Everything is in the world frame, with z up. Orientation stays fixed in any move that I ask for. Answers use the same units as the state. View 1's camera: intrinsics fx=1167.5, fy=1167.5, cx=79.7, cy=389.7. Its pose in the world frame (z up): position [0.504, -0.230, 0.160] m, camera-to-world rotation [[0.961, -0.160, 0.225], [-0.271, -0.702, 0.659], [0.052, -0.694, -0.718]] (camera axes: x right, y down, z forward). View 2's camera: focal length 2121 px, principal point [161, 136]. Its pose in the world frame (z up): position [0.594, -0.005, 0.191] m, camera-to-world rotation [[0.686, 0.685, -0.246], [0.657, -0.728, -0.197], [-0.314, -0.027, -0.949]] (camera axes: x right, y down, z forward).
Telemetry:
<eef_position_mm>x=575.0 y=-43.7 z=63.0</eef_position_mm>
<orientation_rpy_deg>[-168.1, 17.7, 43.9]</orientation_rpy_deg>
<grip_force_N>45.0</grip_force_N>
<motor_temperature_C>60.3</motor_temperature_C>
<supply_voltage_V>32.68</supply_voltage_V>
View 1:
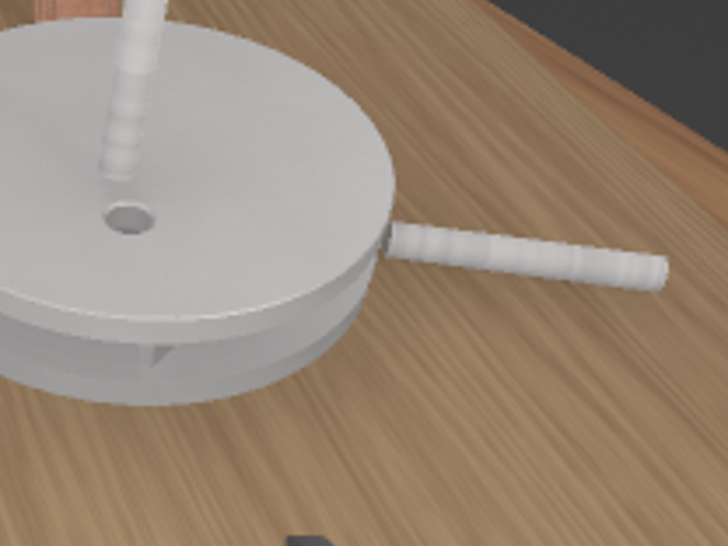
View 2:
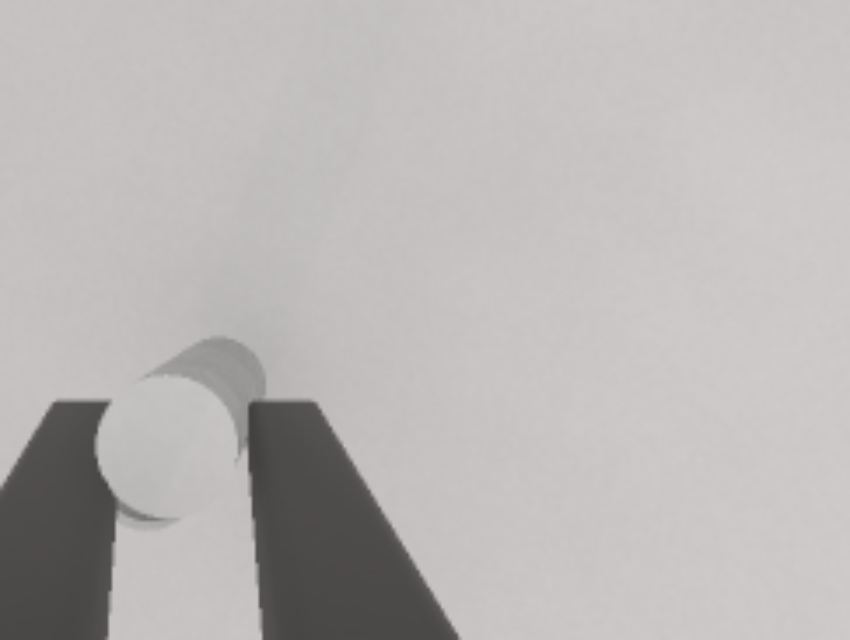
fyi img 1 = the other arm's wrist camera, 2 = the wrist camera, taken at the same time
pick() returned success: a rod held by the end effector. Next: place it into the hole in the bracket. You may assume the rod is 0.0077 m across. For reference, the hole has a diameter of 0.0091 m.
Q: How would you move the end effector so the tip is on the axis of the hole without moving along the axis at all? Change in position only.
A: x=-0.3 y=-10.5 z=0.0
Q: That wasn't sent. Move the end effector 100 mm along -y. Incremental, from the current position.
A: x=0.0 y=-100.0 z=0.0
